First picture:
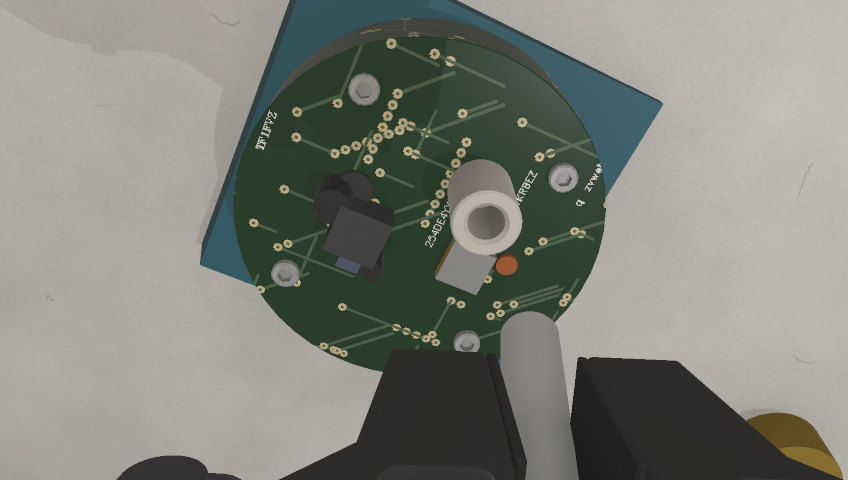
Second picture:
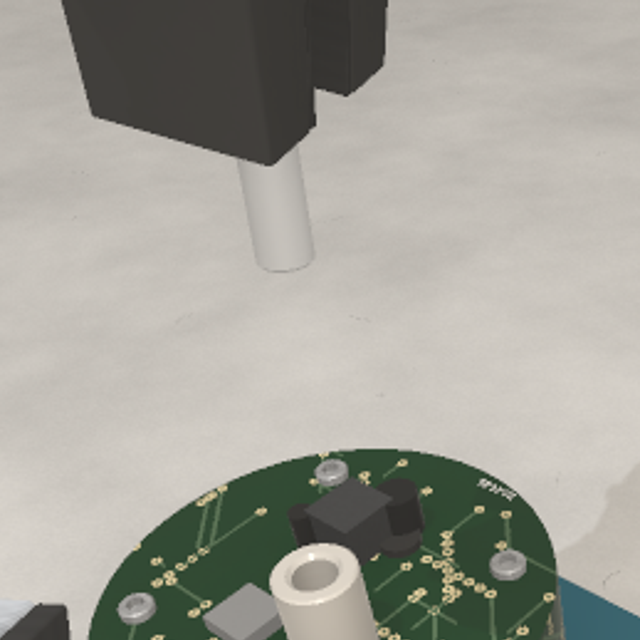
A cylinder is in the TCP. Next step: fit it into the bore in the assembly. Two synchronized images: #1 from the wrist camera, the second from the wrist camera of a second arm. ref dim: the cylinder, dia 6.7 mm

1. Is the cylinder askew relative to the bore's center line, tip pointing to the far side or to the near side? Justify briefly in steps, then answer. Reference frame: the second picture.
If it were straight, the cylinder would be seen about 64° from end-on
It's seen about 68° from end-on
Its back end leans 68 - 64 = 4° to the far side, so its tip points to the near side
=> Near side
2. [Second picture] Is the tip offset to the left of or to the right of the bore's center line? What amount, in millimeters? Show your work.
Tip at (286, 262), bore at (313, 571)
Gap along the axis ≈ 49.5 mm
Pushed straight in, it lands at (371, 581)
Its miss has a component of 52.6 px right
Scale that way ≈ 7.07 px/mm
Offset = 52.6 / 7.07 = 7.4 mm
=> 7.4 mm right
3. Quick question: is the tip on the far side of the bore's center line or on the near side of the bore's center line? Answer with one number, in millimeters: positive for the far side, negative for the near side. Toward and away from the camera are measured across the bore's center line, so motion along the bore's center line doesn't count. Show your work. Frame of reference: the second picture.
The second picture: tip at (286, 262), bore at (313, 571)
The first picture: tip at (529, 334), bore at (486, 224)
Let g be the gap along the axis, d the offset away from the second picture's camera, and s the offset to the right in the second picture
s ≈ 7.4 mm
In the second picture it looks 34.4 mm out along the axis: 0.77 g + 0.64 d - 0.02 s = 34.4
In the first picture it looks 2.4 mm across the axis (right is positive): -0.93 d - 0.37 s = 2.4
Solving: g = 49.5 mm, d = -5.5 mm
=> -5.5
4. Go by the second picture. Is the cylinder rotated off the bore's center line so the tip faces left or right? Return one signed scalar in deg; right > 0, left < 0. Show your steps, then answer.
Tip at (286, 262)
10 mm back along its center line: (270, 173)
If it were straight, that would be at (263, 177)
The difference has a component of 8.1 px right
At about 9.34 px/mm, that's 8.1 / 9.34 = 0.9 mm
Its back end leans asin(0.9 / 10) = 5° that way, so its tip points left
=> -5
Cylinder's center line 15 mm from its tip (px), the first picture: (534, 416)
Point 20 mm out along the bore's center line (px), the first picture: (497, 278)
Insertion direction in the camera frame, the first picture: [-0.01, -0.45, 0.89]
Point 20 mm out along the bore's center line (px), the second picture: (279, 460)
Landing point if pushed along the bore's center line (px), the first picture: (491, 176)
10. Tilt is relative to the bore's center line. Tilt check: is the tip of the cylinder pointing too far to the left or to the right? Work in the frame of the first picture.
right
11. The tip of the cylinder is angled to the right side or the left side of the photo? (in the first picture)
It is angled to the right side.
